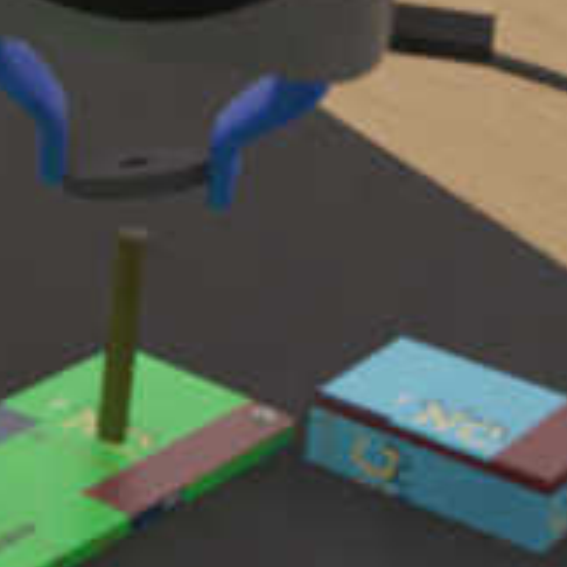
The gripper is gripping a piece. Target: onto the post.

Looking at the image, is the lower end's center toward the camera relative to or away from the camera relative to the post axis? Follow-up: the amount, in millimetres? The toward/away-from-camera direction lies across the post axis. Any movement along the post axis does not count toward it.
away, 3 mm

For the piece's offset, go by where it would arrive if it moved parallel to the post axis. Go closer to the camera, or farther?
Closer.

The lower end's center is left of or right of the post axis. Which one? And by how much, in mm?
0 mm

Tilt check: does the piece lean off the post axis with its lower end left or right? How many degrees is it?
right, 12.9 degrees

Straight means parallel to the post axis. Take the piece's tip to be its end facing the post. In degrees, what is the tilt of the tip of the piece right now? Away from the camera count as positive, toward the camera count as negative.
-10.2°

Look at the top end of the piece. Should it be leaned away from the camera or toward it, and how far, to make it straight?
Toward the camera, 10.2 degrees
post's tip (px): [133, 233]
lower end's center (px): [138, 183]
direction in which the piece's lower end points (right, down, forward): [0.13, 0.99, 0.07]

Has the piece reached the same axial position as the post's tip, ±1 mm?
no
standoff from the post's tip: 10 mm
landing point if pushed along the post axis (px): [133, 227]
